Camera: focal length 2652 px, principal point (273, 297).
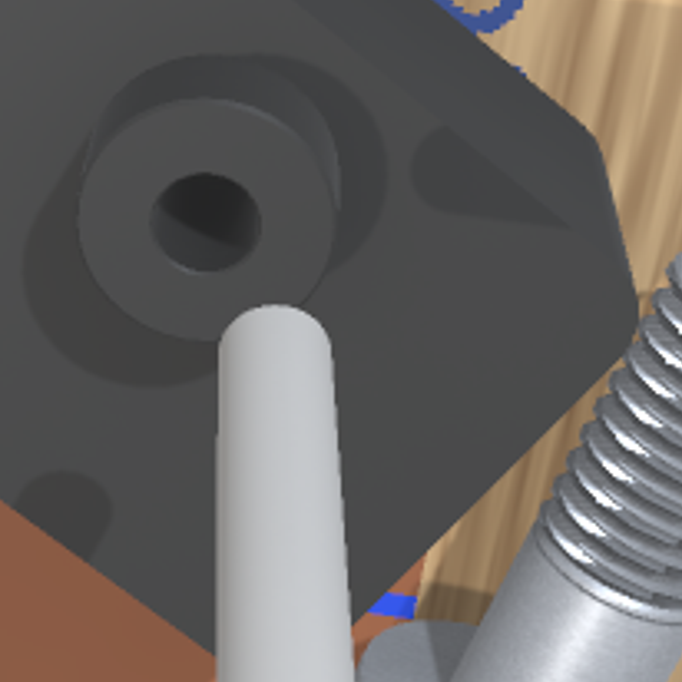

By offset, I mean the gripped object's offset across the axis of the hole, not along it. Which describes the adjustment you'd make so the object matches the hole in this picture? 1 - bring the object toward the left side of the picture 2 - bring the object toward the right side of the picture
1

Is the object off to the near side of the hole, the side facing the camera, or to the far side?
near

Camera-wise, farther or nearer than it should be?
Nearer

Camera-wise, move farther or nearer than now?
Farther

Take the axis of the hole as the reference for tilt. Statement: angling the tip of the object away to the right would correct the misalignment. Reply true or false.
true

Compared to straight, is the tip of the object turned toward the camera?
Yes
